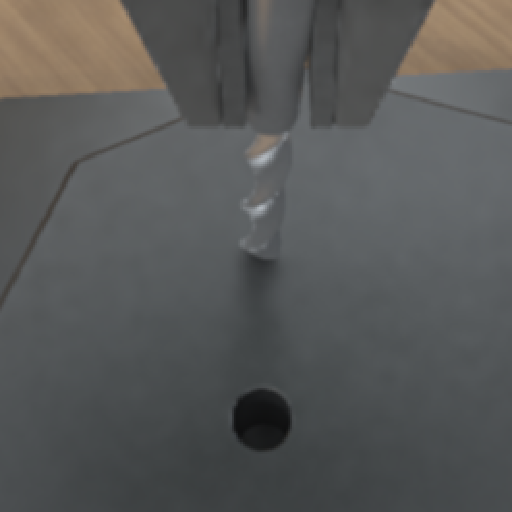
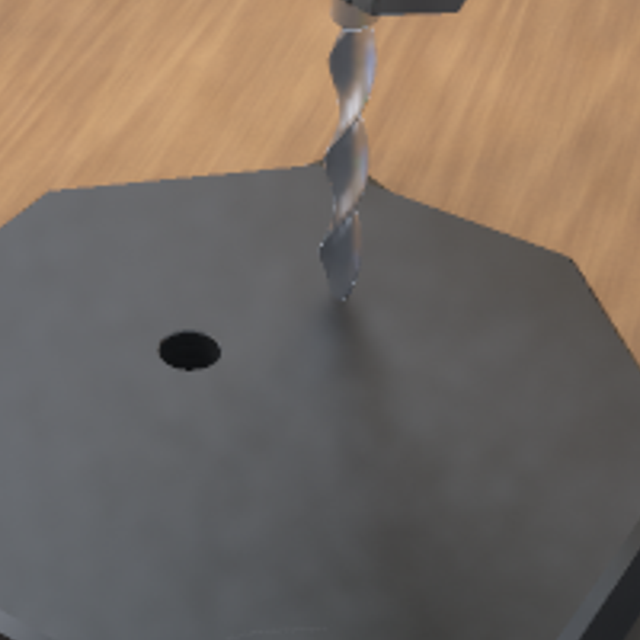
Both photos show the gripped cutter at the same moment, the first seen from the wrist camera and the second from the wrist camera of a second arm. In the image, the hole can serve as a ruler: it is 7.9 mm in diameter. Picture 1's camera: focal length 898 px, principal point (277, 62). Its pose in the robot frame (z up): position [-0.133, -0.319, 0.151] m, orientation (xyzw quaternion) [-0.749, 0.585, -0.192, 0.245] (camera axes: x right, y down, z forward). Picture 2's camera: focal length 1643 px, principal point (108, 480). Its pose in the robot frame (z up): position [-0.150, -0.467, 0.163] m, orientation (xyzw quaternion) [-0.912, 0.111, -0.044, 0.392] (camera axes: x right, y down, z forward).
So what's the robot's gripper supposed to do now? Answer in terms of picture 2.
Tilt the gripped cutter's top 2° right and 5° to the far side, pivoting on its lower end. Move the gripped cutter 19 mm left and 13 mm to the near side. Then push it straight in.
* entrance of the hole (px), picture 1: (262, 418)
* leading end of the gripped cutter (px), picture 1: (260, 248)
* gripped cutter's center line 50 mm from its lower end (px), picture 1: (275, 67)
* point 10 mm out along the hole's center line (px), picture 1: (260, 395)
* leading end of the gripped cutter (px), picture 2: (338, 286)
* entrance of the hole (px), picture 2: (189, 349)
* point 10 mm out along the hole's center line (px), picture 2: (191, 287)
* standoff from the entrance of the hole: 2 mm
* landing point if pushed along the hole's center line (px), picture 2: (337, 296)
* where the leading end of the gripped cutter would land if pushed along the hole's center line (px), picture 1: (260, 253)
